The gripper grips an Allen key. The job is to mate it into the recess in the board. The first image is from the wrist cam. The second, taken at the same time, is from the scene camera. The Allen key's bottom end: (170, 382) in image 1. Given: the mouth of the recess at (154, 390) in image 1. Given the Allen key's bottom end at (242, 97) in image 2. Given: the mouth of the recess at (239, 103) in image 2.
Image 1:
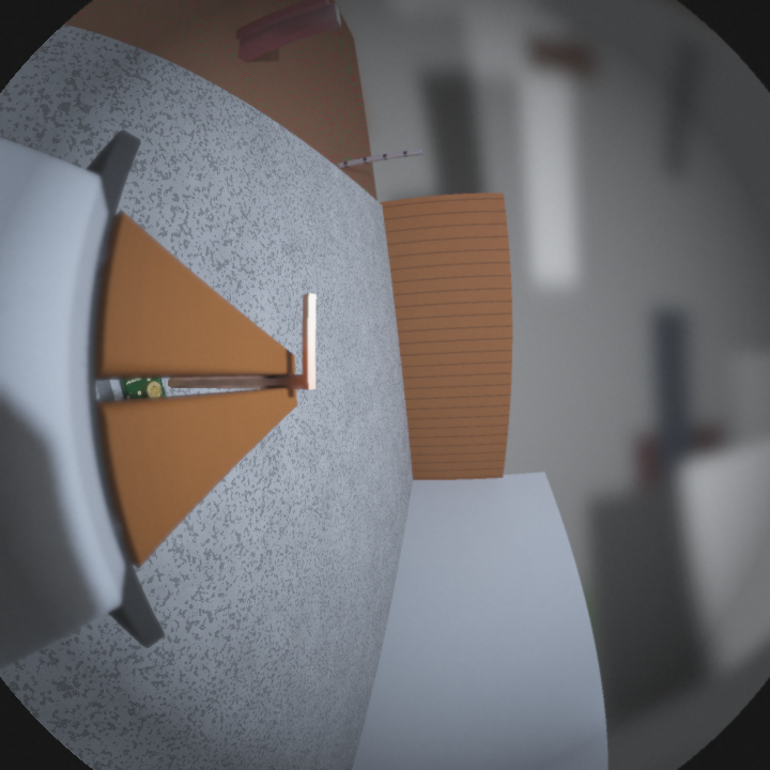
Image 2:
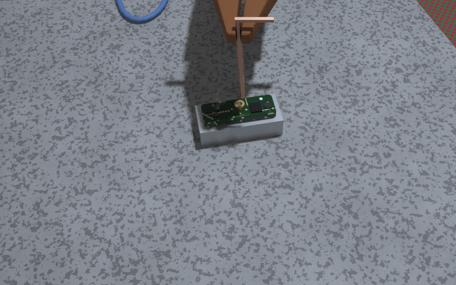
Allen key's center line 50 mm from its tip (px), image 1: (243, 382)
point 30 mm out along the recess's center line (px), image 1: (192, 388)
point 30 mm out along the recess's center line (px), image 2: (238, 78)
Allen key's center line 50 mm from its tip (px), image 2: (239, 49)
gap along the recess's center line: 11 mm
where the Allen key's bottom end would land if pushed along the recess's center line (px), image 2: (242, 105)
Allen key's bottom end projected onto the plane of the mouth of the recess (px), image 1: (158, 383)
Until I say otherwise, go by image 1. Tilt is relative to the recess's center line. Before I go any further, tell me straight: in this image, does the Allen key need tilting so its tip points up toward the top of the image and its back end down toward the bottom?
No
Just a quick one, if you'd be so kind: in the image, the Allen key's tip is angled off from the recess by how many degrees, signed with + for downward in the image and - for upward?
-2.2°
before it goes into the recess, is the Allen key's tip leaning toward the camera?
no
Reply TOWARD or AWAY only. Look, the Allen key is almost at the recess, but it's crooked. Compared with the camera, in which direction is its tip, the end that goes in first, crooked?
AWAY
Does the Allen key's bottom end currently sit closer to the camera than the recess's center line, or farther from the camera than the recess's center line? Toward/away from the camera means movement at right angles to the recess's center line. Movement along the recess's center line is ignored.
farther
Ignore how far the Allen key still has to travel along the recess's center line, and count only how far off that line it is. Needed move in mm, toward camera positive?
3 mm
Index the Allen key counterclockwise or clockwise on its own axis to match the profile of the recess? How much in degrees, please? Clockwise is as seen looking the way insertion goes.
Unclear from this view: probably between 11.0 degrees clockwise and 24.0 degrees counterclockwise. I'd look again from closer, or from another side.
